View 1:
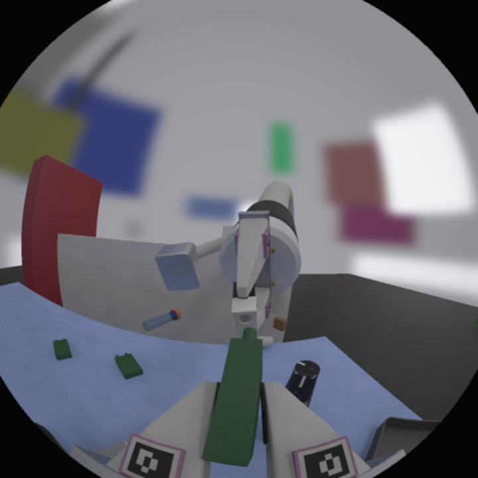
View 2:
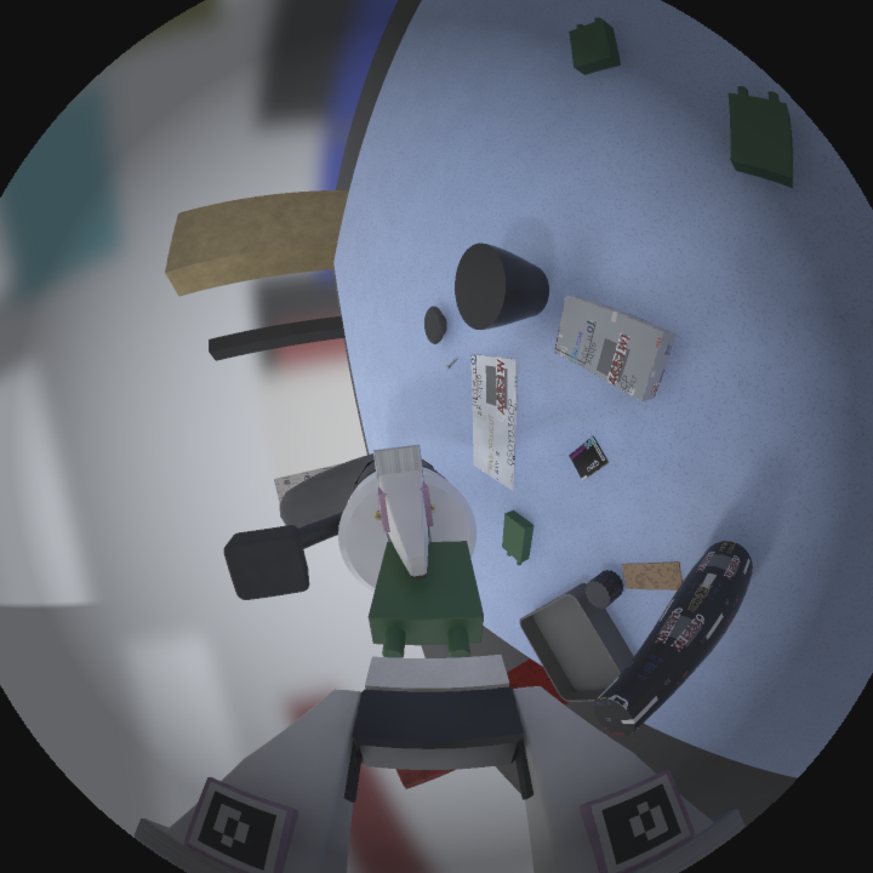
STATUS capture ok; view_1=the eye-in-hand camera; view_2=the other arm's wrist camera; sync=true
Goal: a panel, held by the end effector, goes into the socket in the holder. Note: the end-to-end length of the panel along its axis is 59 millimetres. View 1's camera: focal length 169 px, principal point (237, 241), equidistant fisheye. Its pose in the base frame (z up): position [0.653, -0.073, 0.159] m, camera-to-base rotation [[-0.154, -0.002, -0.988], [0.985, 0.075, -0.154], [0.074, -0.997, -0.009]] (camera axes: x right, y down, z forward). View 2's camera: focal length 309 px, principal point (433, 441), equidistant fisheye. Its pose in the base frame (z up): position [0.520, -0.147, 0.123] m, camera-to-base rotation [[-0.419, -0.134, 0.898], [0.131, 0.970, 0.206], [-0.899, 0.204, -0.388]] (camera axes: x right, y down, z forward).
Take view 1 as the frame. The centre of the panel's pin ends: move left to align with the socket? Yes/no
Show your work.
Tip at (251, 340), socket at (246, 329)
Gap along the axis ≈ 9.7 mm
Pushed straight in, it lands at (250, 326)
Its miss has a component of 3.9 px right
Scale that way ≈ 1.82 px/mm
Offset = 3.9 / 1.82 = 2.1 mm
Final answer: yes
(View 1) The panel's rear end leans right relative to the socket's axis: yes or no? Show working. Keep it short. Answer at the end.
Tip at (251, 340)
50 mm back along its center line: (236, 439)
If it were straight, that would be at (254, 439)
The difference has a component of 18.0 px left
At about 2.81 px/mm, that's 18.0 / 2.81 = 6.4 mm
Its rear end leans asin(6.4 / 50) = 7° that way, so its tip points right
Final answer: no
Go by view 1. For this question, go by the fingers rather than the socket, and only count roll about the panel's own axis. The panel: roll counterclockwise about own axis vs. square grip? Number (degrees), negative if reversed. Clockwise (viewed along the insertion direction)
+6
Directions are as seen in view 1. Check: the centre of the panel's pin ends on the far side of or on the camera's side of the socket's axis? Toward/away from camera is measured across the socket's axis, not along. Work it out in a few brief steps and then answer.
View 1: tip at (251, 340), socket at (246, 329)
View 2: tip at (426, 656), socket at (436, 673)
Let g be the gap along the axis, d the offset away from view 1's camera, and s the offset to the right in view 1
s ≈ 2.1 mm
In view 1 it looks 6.0 mm out along the axis: 0.81 g + 0.59 d - 0.01 s = 6.0
In view 2 it looks -2.9 mm across the axis (right is positive): 1.0 d + 0.04 s = -2.9
Solving: g = 9.6 mm, d = -3.0 mm
Final answer: camera's side
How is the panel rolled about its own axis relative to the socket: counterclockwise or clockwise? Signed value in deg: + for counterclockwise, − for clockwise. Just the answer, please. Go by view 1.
0
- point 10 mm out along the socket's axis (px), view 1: (247, 344)
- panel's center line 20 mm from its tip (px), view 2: (426, 612)
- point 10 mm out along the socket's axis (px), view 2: (436, 649)
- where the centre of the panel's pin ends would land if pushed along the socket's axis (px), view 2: (425, 679)
